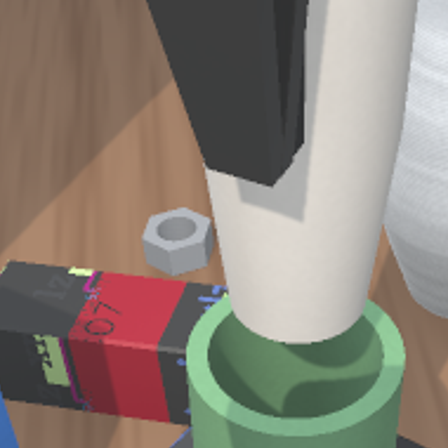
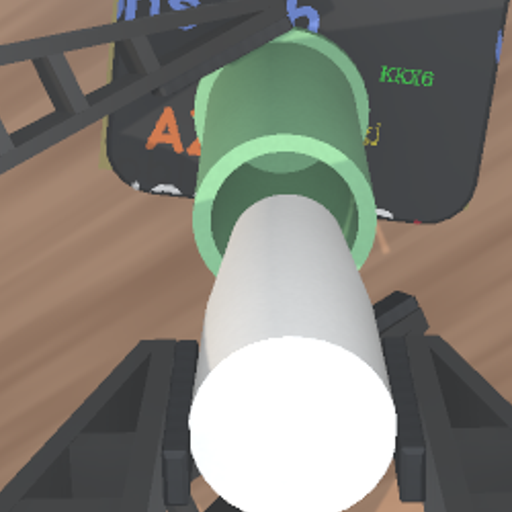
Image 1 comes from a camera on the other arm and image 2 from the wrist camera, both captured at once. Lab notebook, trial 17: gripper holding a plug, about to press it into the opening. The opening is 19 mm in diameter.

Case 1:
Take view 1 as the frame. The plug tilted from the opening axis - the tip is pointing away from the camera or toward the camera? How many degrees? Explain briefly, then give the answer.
Tip at (298, 294)
10 mm back along its center line: (298, 219)
If it were straight, that would be at (298, 219)
The difference has a component of 0.0 px away from the camera
At about 6.57 px/mm, that's 0.0 / 6.57 = 0.0 mm
Its rear end leans asin(0.0 / 10) = 0° that way
Answer: 0°

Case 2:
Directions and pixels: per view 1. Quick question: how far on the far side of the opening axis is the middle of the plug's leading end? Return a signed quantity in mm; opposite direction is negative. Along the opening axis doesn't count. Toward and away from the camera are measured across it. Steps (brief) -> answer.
View 1: tip at (298, 294), opening at (295, 352)
View 2: tip at (286, 247), opening at (284, 221)
Let g be the gap along the axis, d the offset away from view 1's camera, and s the offset to the right in view 1
s ≈ 0.2 mm
In view 1 it looks 5.9 mm out along the axis: 0.7 g + 0.72 d = 5.9
In view 2 it looks 0.2 mm across the axis (right is positive): 0.92 d + 0.4 s = 0.2
Solving: g = 8.3 mm, d = 0.1 mm
Answer: 0.1

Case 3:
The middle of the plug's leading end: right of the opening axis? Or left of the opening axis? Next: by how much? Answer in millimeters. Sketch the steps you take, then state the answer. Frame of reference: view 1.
Tip at (298, 294), opening at (295, 352)
Gap along the axis ≈ 8.3 mm
Pushed straight in, it lands at (297, 351)
Its miss has a component of 1.4 px right
Scale that way ≈ 9.28 px/mm
Offset = 1.4 / 9.28 = 0.2 mm
Answer: right, 0.2 mm
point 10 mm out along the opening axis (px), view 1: (296, 283)
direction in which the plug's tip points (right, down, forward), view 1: [-0.03, 0.71, 0.70]
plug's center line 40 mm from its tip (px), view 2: (292, 410)
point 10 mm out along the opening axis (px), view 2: (285, 252)
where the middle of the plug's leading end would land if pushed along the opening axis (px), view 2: (286, 222)
